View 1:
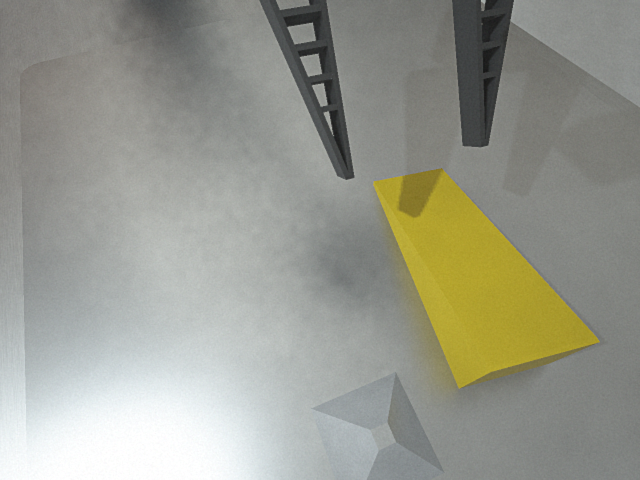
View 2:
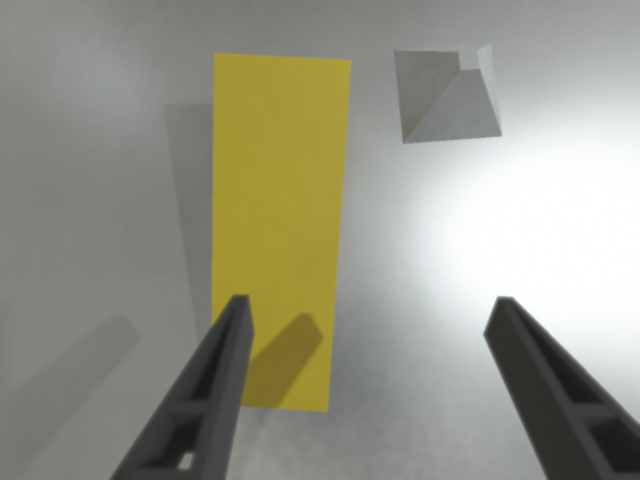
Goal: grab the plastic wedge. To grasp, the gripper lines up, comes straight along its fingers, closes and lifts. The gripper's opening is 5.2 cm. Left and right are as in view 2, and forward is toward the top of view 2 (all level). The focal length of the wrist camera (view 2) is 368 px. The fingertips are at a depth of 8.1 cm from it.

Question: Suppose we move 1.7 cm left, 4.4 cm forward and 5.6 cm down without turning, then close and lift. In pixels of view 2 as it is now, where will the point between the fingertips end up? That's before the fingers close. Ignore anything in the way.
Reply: [306, 183]

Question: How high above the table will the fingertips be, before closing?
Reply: 0.8 cm

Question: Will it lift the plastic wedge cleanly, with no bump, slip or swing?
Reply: No.
